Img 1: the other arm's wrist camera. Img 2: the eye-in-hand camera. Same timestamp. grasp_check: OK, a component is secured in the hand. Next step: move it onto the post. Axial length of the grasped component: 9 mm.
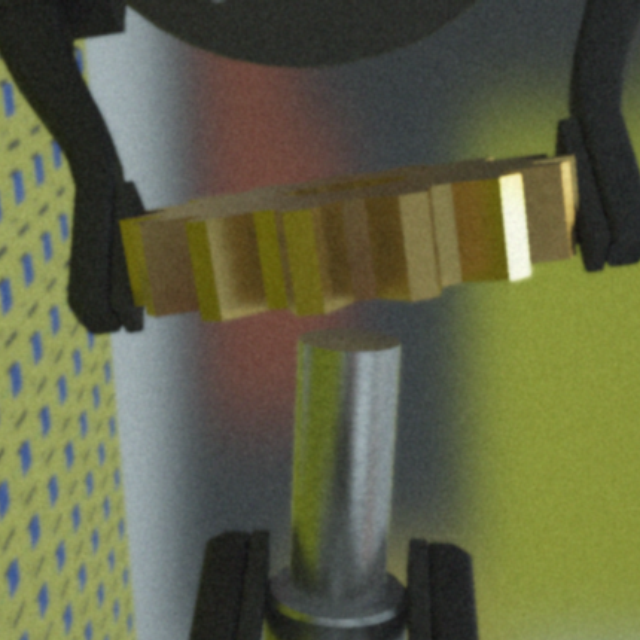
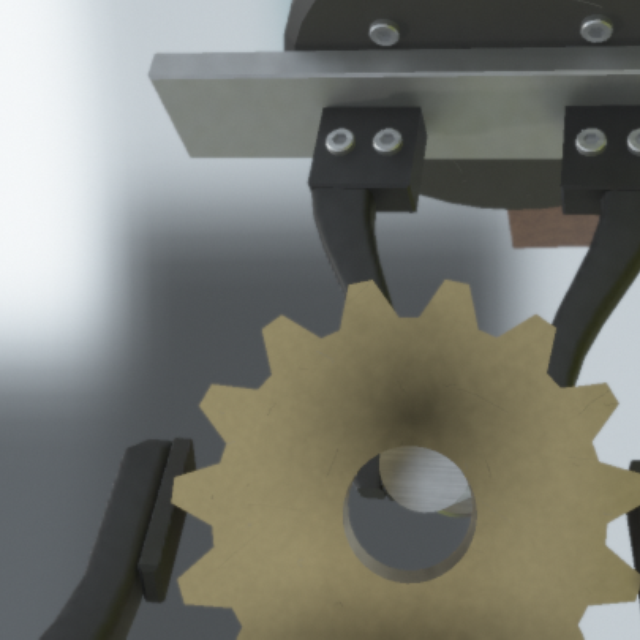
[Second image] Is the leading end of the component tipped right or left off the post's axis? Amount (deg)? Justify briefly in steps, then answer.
Leading end at (410, 506)
10 mm back along its center line: (409, 515)
If it were straight, that would be at (391, 512)
The difference has a component of 17.9 px right
At about 9.88 px/mm, that's 17.9 / 9.88 = 1.8 mm
Its rear end leans asin(1.8 / 10) = 10° that way, so its leading end points left
Final answer: left, 10°
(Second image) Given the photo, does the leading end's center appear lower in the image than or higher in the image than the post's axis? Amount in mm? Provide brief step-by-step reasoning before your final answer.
Leading end at (410, 506), post at (425, 464)
Gap along the axis ≈ 6.8 mm
Pushed straight on, it lands at (421, 502)
Its miss has a component of 38.7 px down in the image
Scale that way ≈ 8.9 px/mm
Offset = 38.7 / 8.9 = 4.3 mm
Final answer: lower, 4.3 mm
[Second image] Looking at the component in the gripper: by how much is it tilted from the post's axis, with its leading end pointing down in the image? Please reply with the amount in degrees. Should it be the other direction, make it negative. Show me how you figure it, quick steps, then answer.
Leading end at (410, 506)
10 mm back along its center line: (409, 515)
If it were straight, that would be at (391, 512)
The difference has a component of 2.1 px down in the image
At about 10.3 px/mm, that's 2.1 / 10.3 = 0.2 mm
Its rear end leans asin(0.2 / 10) = 1° that way, so its leading end points up in the image
Final answer: -1
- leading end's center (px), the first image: (355, 270)
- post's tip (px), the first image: (349, 340)
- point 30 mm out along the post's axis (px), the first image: (364, 44)
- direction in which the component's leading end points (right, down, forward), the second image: [0.00, 0.14, 0.99]
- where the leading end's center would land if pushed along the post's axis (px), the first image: (352, 331)
